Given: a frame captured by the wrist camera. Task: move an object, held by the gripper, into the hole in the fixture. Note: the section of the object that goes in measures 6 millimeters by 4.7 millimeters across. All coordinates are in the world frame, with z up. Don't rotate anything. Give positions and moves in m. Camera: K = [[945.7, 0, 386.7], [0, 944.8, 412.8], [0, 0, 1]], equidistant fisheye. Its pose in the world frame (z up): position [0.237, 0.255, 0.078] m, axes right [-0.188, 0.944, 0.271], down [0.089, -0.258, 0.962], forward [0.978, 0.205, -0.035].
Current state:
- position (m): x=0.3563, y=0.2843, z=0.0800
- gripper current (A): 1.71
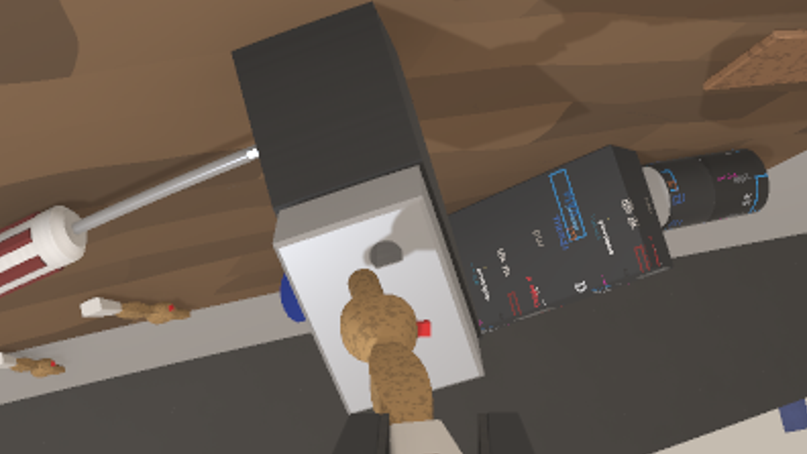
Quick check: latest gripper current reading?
1.71 A

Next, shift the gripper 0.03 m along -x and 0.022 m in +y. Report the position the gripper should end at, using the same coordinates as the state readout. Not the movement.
x=0.3263, y=0.3063, z=0.0800
